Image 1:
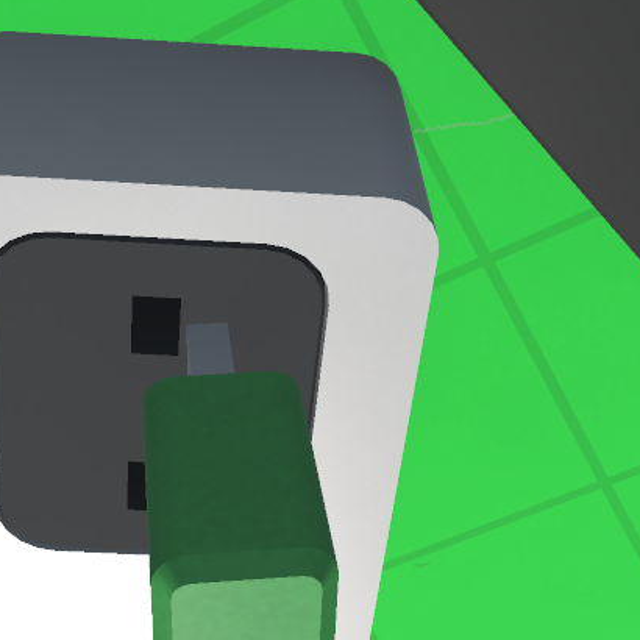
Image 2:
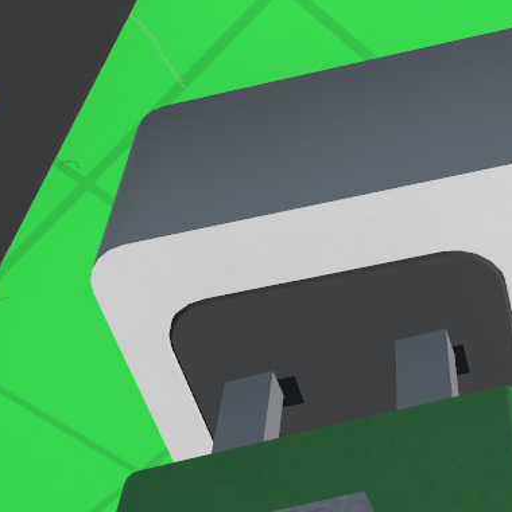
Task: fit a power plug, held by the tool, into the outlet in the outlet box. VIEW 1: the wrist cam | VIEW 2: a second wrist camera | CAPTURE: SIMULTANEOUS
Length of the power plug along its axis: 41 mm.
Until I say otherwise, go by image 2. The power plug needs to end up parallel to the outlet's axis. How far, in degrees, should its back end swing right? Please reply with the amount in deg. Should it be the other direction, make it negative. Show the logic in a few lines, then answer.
Leading end at x=338, y=366
20 mm back along its center line: x=332, y=479
If it were straight, that would be at x=337, y=491
The difference has a component of 4.9 px left
At about 9.31 px/mm, that's 4.9 / 9.31 = 0.5 mm
Its back end leans asin(0.5 / 20) = 1° that way, so its leading end points right
Answer: +1
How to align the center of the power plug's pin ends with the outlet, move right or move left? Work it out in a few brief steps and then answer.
Leading end at x=338, y=366, outlet at x=354, y=379
Gap along the axis ≈ 3.8 mm
Pushed straight in, it lands at x=338, y=345
Its miss has a component of 16.0 px left
Scale that way ≈ 7.85 px/mm
Offset = 16.0 / 7.85 = 2.0 mm
Answer: right
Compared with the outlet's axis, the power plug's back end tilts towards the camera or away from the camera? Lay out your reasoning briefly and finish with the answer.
Leading end at x=338, y=366
20 mm back along its center line: x=332, y=479
If it were straight, that would be at x=337, y=491
The difference has a component of 11.5 px towards the camera
At about 6.44 px/mm, that's 11.5 / 6.44 = 1.8 mm
Its back end leans asin(1.8 / 20) = 5° that way, so its leading end points away from the camera
Answer: towards
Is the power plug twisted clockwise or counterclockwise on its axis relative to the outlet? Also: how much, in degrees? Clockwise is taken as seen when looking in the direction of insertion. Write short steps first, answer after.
Across its leading end, its midline runs from x=231, y=392 to x=449, y=339
Matched to the outlet, that would run from x=228, y=386 to x=451, y=345
So it's rolled about 4° counterclockwise
Answer: counterclockwise, 4°
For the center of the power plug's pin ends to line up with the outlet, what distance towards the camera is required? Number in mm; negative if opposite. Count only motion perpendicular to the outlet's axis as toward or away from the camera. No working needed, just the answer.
-5.7
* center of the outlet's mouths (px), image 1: x=152, y=410
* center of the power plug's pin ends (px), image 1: x=208, y=431
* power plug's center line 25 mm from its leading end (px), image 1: x=229, y=617
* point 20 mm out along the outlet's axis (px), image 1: x=140, y=546
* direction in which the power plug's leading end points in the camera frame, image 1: [-0.09, -0.54, 0.84]
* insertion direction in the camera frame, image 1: [0.00, -0.54, 0.84]
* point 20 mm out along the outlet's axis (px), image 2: x=356, y=500
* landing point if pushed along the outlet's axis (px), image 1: x=209, y=408
